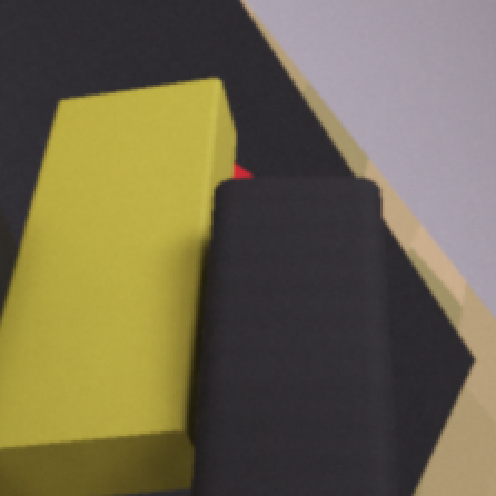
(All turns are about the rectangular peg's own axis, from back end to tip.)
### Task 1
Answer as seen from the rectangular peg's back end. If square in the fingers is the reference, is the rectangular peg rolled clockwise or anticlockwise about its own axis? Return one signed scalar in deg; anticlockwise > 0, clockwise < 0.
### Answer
+9

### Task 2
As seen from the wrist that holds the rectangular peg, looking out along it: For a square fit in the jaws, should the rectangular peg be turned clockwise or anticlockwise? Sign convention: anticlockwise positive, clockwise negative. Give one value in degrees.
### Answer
-9

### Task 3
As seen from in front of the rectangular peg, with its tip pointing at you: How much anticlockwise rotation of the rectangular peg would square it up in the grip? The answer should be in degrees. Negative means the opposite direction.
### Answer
+9
